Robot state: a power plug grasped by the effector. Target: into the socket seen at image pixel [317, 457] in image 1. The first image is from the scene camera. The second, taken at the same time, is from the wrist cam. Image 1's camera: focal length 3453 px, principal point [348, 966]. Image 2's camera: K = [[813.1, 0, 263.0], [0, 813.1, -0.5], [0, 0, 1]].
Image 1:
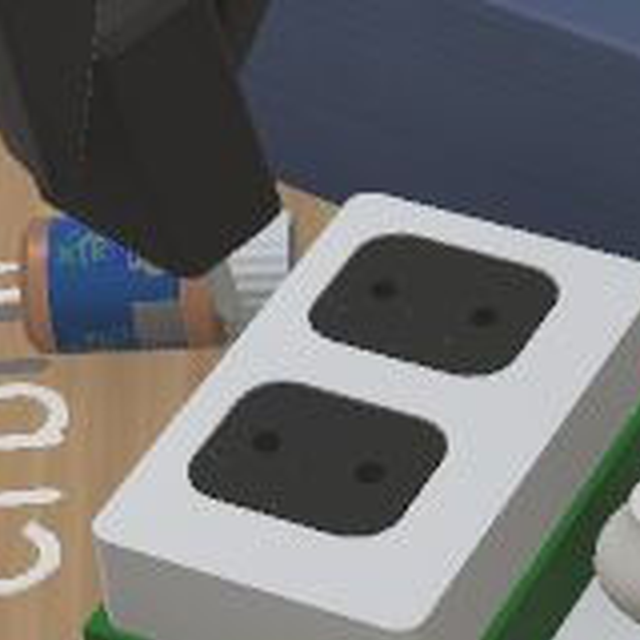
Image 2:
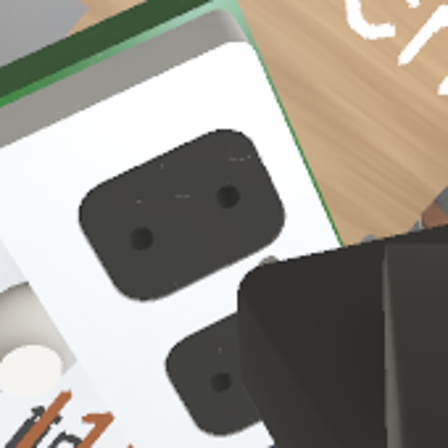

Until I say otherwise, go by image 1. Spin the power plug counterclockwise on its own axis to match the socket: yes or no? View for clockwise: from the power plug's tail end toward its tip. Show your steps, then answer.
Across its tip, its midline runs from [184, 296] to [204, 281]
Matched to the socket, that would run from [187, 298] to [200, 280]
So it's rolled about 22° clockwise
Answer: Yes

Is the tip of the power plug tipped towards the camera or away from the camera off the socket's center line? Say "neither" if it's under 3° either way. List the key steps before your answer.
If it were straight, the power plug would be seen about 52° from end-on
It's seen about 54° from end-on
Its tail end leans 54 - 52 = 2° away from the camera, so its tip points towards the camera
Answer: neither

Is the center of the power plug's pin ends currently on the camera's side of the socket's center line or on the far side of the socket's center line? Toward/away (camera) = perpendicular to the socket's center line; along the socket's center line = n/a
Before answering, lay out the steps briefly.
Image 1: tip at [194, 289], socket at [317, 457]
Image 2: tip at [319, 255], socket at [184, 217]
Let g be the gap along the axis, d the offset away from image 1's camera, and s the offset to the right in image 1
s ≈ -16.3 mm
In image 1 it looks 28.0 mm out along the axis: 0.75 g + 0.66 d + 0.01 s = 28.0
In image 2 it looks 20.8 mm across the axis (right is positive): 0.7 d - 0.71 s = 20.8
Solving: g = 26.0 mm, d = 13.2 mm
Answer: Far side

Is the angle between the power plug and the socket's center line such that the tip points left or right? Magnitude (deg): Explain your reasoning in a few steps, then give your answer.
Tip at [194, 289]
30 mm back along its center line: [134, 134]
If it were straight, that would be at [172, 130]
The difference has a component of 38.1 px left
At about 6.62 px/mm, that's 38.1 / 6.62 = 5.8 mm
Its tail end leans asin(5.8 / 30) = 11° that way, so its tip points right
Answer: 11° right

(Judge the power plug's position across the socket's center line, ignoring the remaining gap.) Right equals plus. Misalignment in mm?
-16.3 mm

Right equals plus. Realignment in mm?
16.3 mm
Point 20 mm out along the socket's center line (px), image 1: [307, 359]
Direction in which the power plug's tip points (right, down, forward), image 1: [0.27, 0.63, 0.73]
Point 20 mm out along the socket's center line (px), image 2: [199, 279]
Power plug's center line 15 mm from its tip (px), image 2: [358, 297]
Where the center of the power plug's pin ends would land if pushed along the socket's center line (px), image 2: [282, 180]
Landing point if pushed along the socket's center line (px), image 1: [211, 416]
